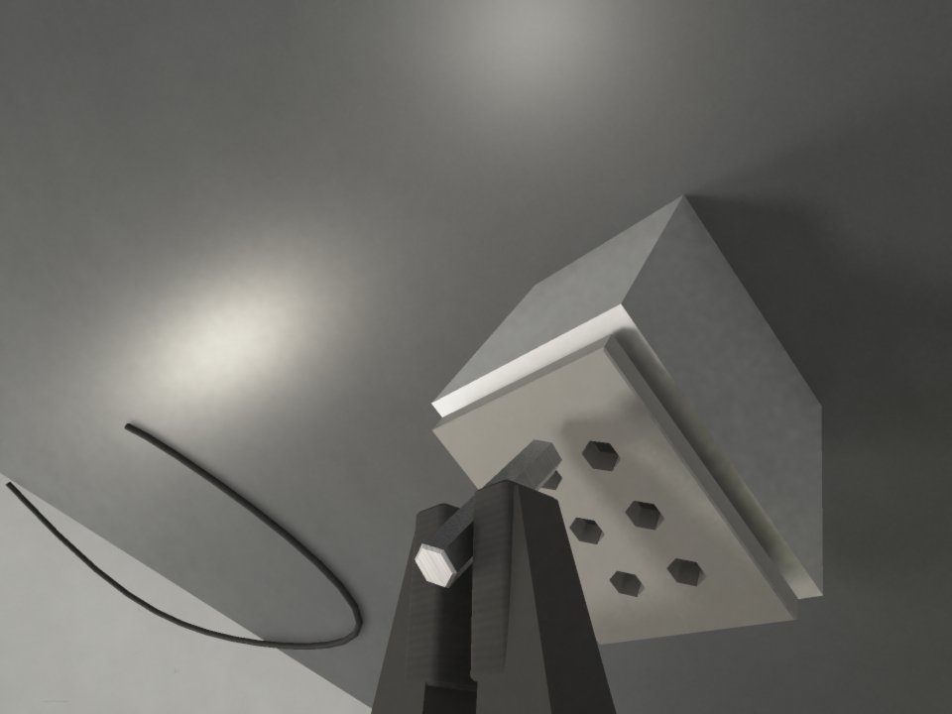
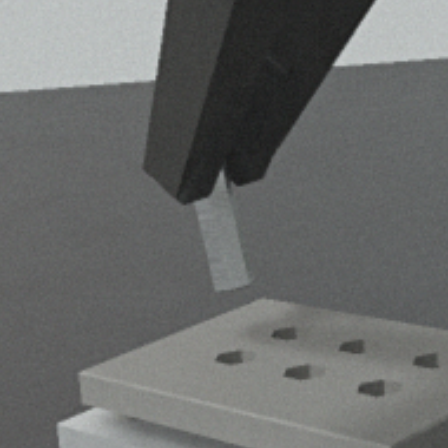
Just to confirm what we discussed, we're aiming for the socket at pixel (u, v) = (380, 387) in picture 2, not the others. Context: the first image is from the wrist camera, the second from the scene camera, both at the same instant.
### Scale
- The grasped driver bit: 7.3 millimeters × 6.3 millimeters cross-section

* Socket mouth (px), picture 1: (626, 584)
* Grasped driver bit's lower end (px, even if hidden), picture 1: (544, 455)
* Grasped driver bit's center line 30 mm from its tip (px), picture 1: (456, 544)
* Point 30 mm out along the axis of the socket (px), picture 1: (587, 712)
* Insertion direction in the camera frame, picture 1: [0.43, -0.47, 0.77]
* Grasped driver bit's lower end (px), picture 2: (235, 288)
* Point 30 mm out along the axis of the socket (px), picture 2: (363, 198)
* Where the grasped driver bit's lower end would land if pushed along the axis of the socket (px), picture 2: (239, 333)
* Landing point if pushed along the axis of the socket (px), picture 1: (559, 430)
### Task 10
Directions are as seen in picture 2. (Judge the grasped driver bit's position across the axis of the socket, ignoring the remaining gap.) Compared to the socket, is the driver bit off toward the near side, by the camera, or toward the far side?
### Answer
Toward the far side, 33.4 mm.
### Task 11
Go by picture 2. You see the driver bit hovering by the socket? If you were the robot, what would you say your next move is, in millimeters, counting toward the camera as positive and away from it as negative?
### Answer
+33.4 mm
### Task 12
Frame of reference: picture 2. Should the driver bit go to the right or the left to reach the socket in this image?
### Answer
The right
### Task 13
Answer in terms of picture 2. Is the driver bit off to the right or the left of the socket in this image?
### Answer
The left
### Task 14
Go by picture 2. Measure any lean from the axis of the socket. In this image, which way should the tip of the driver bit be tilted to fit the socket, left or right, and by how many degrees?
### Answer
Left, 8 degrees
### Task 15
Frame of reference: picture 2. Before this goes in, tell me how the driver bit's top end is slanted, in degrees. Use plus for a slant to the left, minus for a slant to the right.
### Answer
+8°
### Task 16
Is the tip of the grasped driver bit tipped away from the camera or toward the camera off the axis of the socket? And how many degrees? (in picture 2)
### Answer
Toward, 8°
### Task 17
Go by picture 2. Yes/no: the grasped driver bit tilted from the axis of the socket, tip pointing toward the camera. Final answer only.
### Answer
Yes
